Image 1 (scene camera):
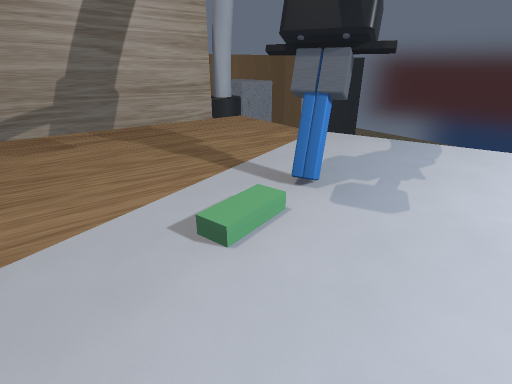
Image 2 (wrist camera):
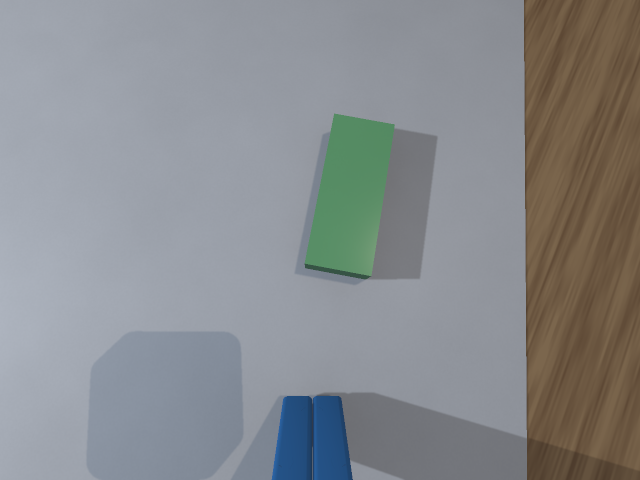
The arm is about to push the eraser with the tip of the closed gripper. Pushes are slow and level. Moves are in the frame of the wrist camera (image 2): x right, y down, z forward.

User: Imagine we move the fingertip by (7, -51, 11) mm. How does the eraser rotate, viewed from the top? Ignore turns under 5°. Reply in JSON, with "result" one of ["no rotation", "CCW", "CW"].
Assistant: {"result": "no rotation"}

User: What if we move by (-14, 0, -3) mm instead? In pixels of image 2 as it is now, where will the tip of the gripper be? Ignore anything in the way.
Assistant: (268, 421)
